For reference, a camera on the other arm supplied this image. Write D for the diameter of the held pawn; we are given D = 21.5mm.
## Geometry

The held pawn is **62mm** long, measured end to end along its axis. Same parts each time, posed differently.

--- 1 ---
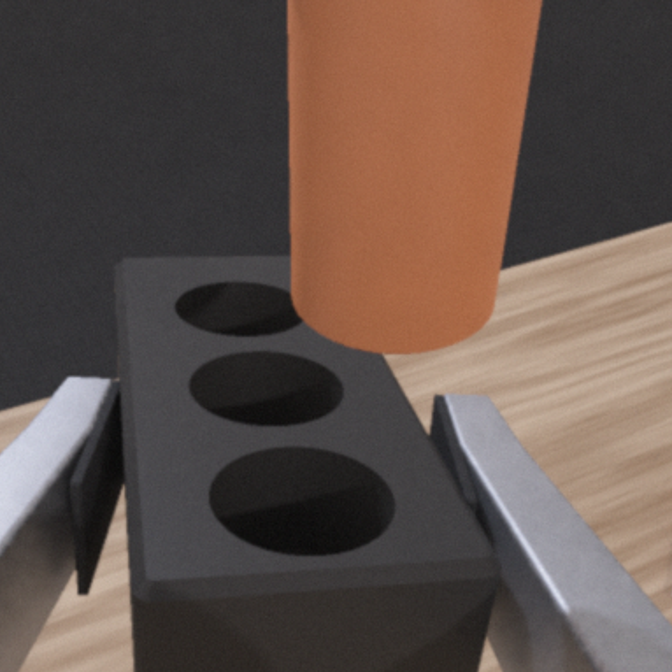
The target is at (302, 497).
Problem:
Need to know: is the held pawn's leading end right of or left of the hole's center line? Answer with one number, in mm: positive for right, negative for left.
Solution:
8.1
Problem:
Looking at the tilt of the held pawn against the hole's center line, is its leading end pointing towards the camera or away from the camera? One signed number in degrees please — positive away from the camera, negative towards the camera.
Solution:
10
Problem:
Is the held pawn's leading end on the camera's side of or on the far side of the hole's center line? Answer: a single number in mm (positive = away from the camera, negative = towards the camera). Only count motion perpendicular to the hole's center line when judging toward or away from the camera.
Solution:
-4.3
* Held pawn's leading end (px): (392, 296)
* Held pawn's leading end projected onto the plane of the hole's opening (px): (364, 524)

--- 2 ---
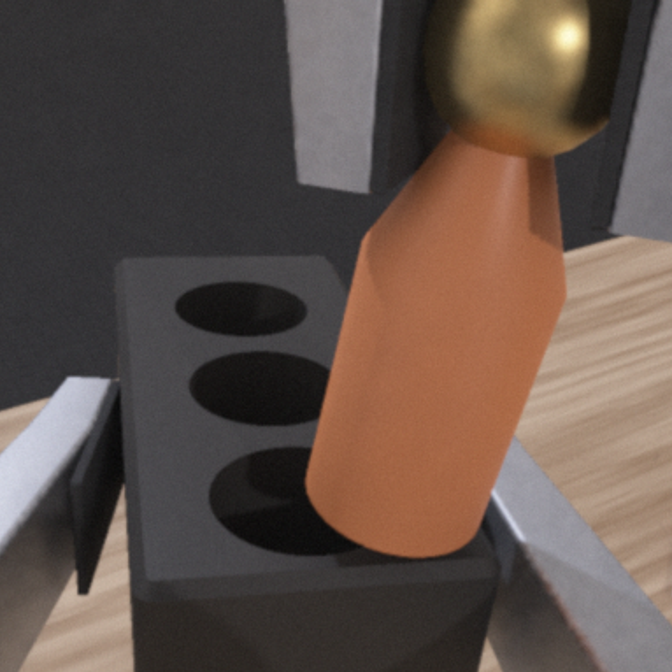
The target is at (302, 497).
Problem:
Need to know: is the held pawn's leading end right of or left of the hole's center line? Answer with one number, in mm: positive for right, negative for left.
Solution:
11.1
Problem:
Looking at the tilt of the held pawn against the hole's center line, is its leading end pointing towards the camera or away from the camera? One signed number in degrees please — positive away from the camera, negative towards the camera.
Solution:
3
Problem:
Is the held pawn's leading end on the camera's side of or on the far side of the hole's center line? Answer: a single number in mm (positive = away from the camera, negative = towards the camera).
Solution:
-3.7
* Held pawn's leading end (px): (392, 498)
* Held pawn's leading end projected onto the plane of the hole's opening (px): (388, 524)

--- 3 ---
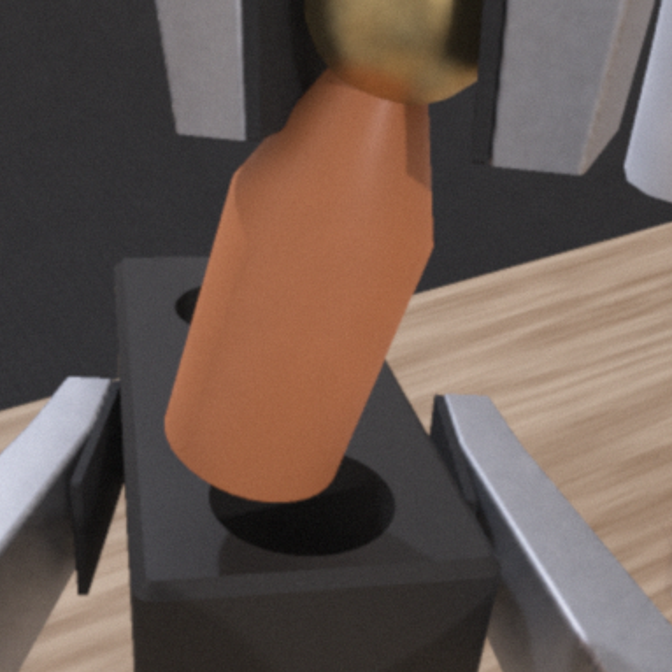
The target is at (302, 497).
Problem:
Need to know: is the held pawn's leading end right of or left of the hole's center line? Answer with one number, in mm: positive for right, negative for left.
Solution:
-6.7
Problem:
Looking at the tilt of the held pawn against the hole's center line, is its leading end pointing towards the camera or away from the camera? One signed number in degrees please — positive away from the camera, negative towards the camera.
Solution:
5
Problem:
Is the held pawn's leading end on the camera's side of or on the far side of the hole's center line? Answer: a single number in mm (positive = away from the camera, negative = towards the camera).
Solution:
-2.4
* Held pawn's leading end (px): (251, 442)
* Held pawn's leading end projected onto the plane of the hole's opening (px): (248, 504)

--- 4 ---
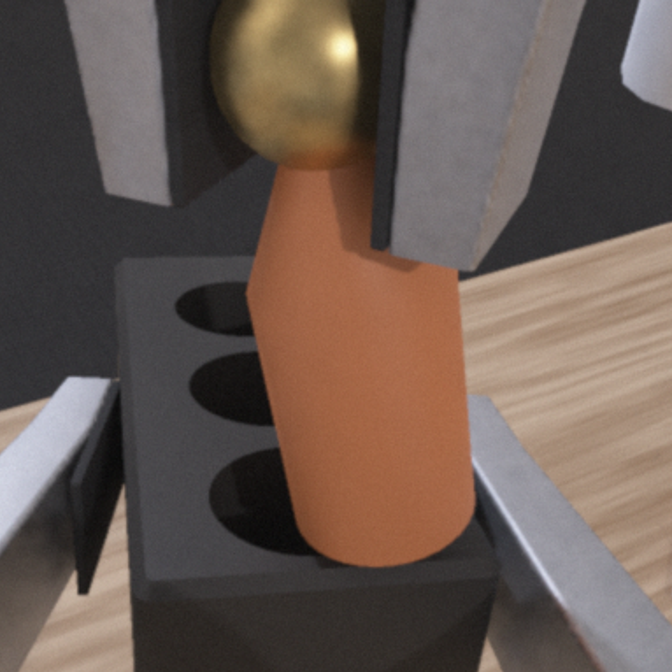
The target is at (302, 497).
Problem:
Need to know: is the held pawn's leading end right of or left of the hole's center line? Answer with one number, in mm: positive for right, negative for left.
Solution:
10.2
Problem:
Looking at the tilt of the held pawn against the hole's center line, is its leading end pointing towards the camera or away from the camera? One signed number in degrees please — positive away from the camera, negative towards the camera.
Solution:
6
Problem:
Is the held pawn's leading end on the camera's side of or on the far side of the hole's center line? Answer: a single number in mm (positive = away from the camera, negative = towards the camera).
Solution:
-4.7
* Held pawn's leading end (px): (384, 505)
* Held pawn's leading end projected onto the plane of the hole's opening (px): (381, 528)

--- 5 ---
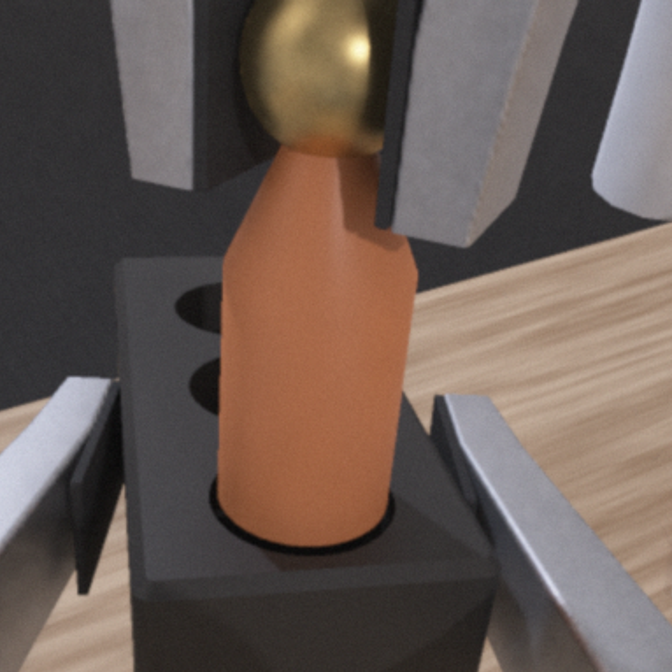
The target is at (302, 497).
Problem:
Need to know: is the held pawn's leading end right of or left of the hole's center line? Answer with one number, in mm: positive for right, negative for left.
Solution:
0.0
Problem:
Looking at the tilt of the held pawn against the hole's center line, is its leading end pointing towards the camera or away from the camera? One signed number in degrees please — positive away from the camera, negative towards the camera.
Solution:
0
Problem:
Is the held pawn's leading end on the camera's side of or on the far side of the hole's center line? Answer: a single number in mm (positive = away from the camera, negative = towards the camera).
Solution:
0.0
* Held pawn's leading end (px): (302, 496)
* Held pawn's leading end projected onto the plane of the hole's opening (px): (302, 497)

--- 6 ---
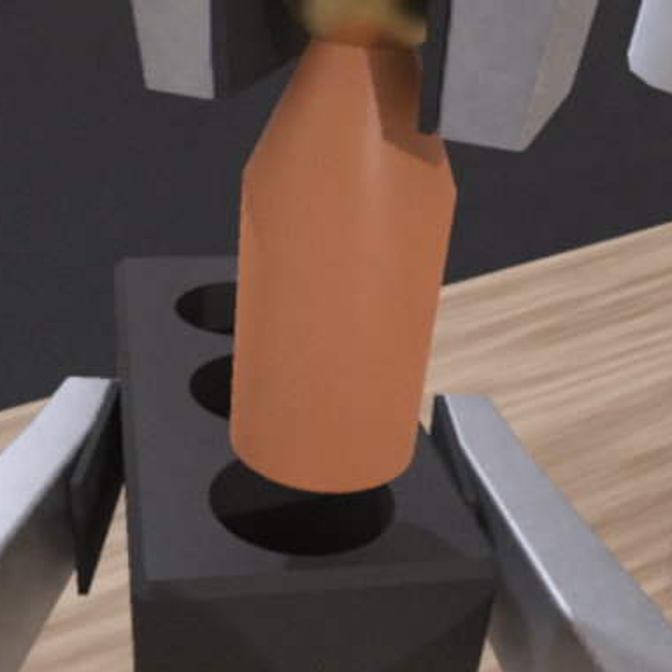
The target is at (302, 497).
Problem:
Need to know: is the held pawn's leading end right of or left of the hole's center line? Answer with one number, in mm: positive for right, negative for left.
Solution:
1.8
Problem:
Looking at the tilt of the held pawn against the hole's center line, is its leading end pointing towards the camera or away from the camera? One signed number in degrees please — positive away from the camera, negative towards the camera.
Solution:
-1
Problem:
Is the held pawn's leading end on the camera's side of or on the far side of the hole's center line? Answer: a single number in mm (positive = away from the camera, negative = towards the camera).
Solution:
-4.4
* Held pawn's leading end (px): (321, 442)
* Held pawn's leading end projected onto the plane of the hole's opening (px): (314, 518)

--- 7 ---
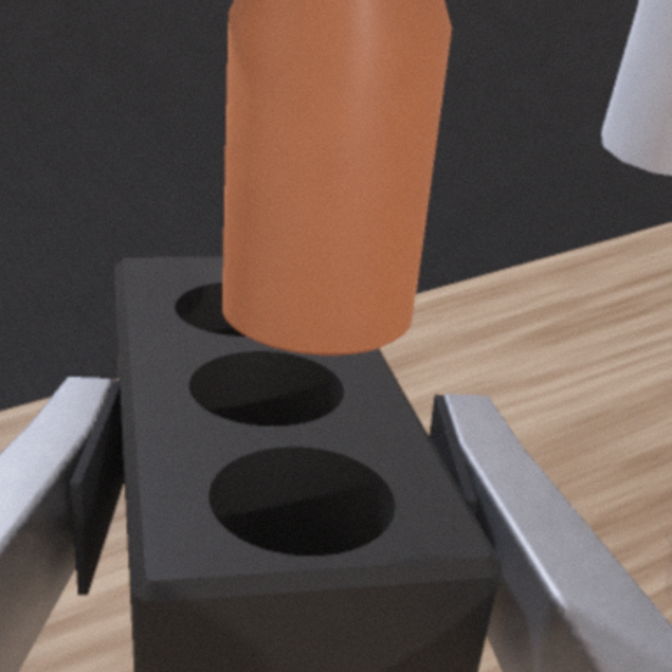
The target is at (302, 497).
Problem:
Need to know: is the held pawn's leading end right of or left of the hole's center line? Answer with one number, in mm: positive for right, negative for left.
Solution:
0.0
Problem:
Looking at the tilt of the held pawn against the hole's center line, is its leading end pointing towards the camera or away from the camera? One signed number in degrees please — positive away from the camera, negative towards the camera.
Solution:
0
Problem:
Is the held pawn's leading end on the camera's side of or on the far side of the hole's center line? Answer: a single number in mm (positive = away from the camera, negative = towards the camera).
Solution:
-0.1
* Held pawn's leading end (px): (316, 314)
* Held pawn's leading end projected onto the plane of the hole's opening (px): (302, 497)

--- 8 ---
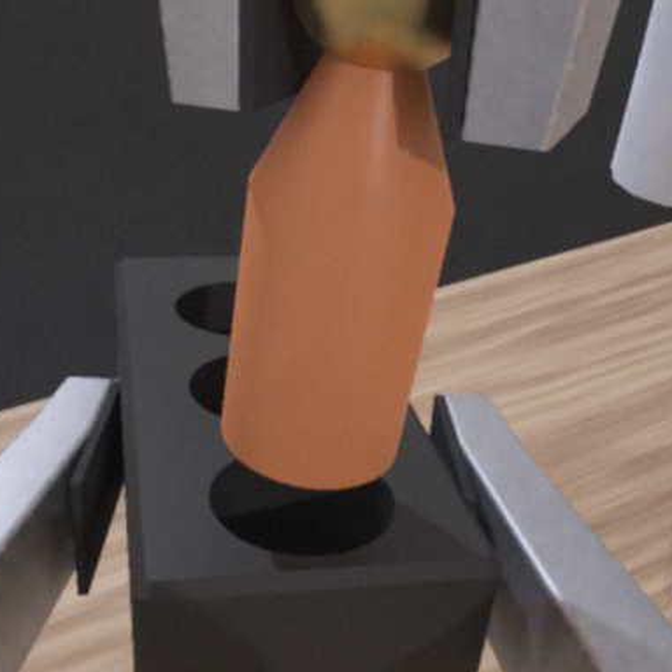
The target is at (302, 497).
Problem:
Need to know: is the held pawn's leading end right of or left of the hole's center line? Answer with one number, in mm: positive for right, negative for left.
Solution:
0.2
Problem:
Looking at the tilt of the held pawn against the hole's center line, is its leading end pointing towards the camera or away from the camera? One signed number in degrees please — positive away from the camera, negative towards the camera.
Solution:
2
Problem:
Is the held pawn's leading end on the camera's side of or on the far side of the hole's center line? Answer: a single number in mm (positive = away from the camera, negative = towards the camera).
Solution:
-0.8
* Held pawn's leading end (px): (308, 437)
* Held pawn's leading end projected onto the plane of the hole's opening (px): (303, 500)
